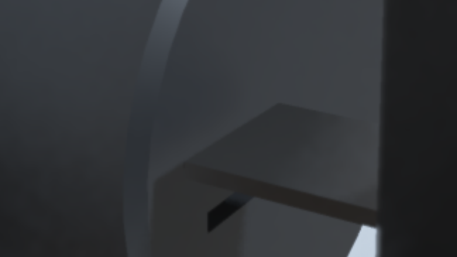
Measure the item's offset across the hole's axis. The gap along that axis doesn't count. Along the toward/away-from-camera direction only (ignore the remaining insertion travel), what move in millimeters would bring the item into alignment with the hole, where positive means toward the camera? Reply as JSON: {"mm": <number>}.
{"mm": -13.8}

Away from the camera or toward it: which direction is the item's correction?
Away from the camera.

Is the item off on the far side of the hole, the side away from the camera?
No

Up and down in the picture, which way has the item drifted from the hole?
Up
